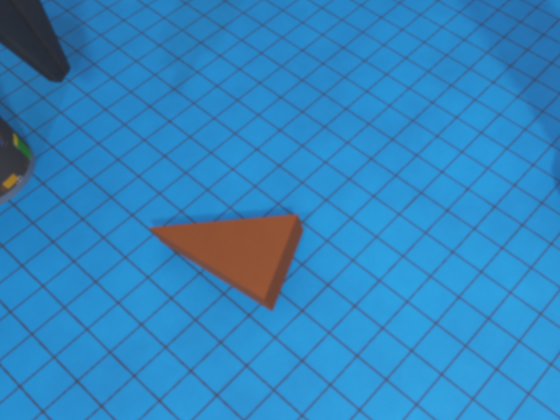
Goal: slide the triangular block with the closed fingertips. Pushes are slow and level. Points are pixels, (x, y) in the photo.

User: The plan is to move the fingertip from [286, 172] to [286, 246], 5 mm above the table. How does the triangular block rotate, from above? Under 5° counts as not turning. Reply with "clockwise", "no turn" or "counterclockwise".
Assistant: clockwise
